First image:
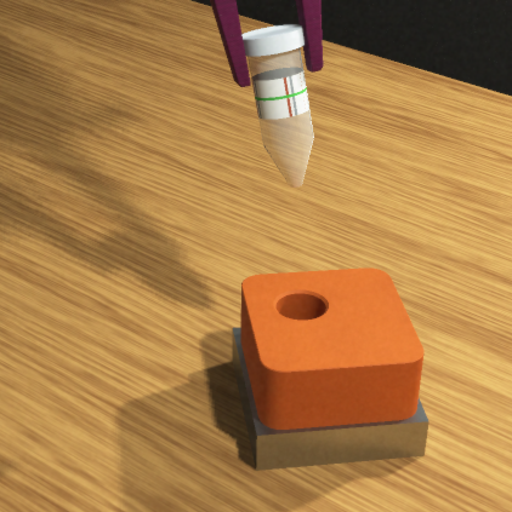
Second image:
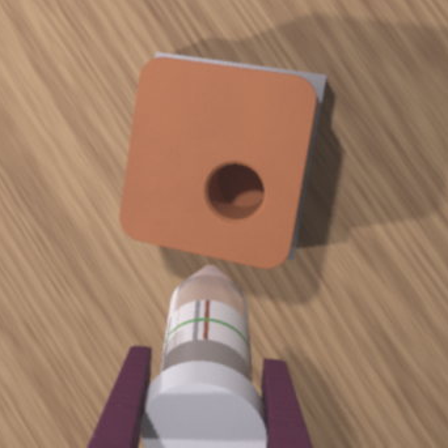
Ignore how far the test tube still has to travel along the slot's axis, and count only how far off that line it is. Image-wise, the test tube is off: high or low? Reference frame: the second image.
Low

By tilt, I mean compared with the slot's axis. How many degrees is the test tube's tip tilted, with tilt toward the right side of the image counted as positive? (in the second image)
-7°

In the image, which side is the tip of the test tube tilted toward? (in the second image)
Left

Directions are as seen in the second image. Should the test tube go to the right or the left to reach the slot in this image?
The right

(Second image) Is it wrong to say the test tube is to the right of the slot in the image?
Yes

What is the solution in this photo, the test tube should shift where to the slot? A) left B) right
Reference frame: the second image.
B

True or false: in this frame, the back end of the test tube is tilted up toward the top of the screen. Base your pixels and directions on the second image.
False

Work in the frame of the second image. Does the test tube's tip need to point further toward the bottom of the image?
Yes
